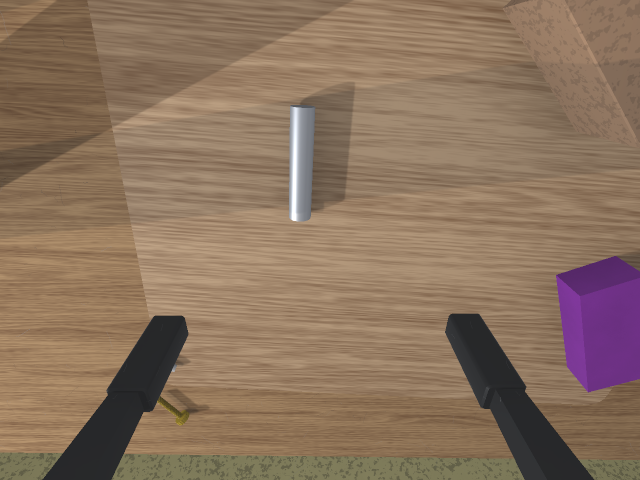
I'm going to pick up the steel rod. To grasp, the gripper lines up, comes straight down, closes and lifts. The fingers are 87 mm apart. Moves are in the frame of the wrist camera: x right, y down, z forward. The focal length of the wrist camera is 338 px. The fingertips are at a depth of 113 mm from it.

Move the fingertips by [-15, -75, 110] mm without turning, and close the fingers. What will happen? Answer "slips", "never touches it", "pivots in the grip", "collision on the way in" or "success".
never touches it

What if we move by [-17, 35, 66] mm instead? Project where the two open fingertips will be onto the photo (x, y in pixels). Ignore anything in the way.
[205, 359] and [368, 357]

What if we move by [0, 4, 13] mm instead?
[201, 327] and [433, 326]

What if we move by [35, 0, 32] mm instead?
[298, 306] and [500, 305]

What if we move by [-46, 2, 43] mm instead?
[124, 306] and [312, 304]
